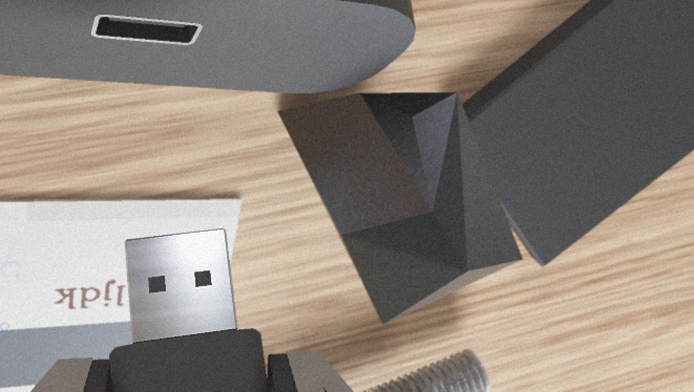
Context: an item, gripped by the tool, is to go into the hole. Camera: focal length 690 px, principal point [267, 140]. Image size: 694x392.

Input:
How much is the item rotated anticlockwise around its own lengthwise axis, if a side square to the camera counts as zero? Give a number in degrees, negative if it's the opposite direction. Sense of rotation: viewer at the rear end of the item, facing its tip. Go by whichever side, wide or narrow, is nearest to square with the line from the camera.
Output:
0.1

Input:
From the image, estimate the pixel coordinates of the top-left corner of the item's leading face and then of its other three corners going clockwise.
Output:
[123, 239], [225, 227], [224, 235], [127, 246]

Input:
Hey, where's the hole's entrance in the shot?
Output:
[147, 30]

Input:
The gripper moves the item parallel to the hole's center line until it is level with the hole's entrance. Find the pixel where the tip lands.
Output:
[167, 40]

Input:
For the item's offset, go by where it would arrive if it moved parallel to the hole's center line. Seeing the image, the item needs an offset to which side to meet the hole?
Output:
The left

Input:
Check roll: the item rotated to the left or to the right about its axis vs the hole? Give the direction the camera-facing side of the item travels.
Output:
Left

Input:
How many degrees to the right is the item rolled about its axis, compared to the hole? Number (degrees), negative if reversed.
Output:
-14.1

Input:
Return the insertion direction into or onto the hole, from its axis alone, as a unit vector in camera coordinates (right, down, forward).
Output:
[-0.08, -0.94, 0.32]

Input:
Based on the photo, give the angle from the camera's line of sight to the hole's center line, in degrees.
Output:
61.8

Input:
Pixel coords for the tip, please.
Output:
[175, 237]

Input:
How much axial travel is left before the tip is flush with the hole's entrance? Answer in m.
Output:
0.0266 m

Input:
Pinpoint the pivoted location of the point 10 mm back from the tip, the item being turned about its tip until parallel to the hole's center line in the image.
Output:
[179, 321]

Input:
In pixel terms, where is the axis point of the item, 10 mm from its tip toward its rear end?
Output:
[184, 321]

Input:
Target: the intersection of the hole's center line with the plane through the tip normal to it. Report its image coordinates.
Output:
[153, 233]

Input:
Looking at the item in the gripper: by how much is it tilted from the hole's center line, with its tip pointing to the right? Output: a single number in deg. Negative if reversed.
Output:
-3.1

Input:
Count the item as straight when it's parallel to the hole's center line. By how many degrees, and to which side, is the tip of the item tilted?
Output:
3.1° to the left

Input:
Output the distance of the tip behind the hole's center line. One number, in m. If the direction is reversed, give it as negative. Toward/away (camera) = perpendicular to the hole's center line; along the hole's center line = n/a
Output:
0.0030

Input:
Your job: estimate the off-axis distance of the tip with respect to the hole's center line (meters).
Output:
0.0040
